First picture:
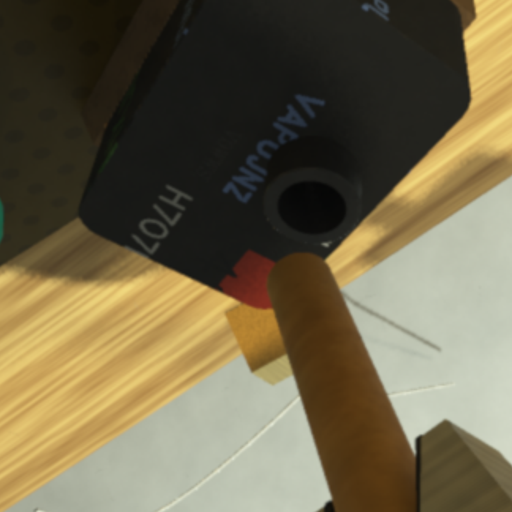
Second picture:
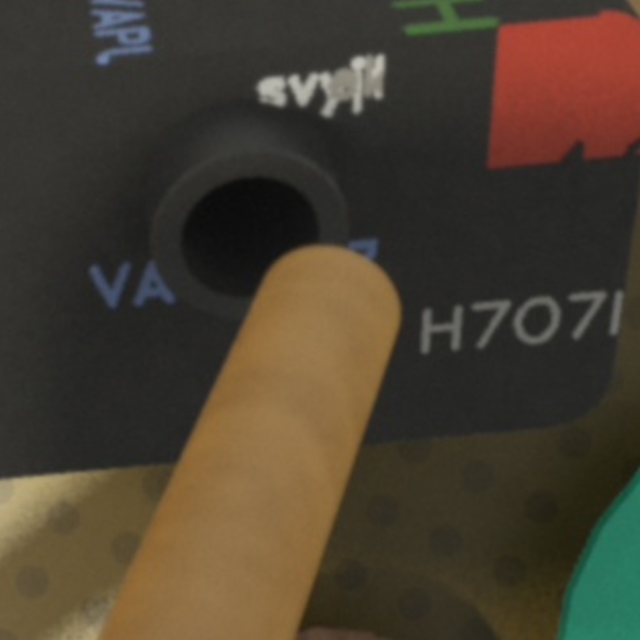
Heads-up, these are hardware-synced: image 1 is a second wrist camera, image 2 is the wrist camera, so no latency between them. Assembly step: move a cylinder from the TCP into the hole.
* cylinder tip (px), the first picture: (300, 282)
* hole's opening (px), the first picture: (312, 208)
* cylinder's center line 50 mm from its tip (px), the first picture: (358, 436)
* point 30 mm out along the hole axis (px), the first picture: (304, 313)
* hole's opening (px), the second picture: (250, 238)
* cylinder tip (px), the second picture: (329, 308)
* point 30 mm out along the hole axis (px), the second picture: (293, 410)
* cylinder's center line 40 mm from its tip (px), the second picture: (225, 567)
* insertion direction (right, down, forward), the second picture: [-0.07, -0.64, 0.77]
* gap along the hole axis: 16.7 mm
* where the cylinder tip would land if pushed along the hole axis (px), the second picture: (302, 220)
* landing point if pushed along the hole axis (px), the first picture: (304, 227)

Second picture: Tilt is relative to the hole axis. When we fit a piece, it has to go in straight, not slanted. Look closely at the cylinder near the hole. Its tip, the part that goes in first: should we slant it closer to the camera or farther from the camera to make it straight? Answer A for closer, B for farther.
A

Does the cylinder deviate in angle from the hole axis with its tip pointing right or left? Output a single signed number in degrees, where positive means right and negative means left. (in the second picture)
20

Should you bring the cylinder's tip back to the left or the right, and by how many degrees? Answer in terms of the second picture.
The left, 20°

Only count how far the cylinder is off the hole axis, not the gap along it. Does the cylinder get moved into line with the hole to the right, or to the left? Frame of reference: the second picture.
left

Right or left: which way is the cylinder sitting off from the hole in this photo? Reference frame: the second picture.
right

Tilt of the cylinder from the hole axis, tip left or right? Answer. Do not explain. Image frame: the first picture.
left

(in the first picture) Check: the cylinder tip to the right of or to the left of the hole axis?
left

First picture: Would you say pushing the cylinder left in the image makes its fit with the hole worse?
Yes
